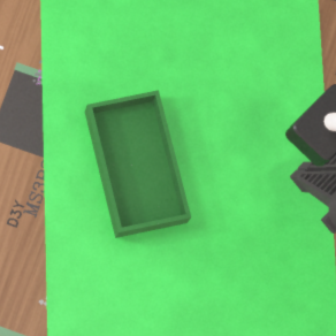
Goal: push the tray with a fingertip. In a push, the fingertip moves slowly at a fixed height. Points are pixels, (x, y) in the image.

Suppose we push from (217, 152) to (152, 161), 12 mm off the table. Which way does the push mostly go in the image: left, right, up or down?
left

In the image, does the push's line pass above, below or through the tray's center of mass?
Through it

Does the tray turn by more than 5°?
No
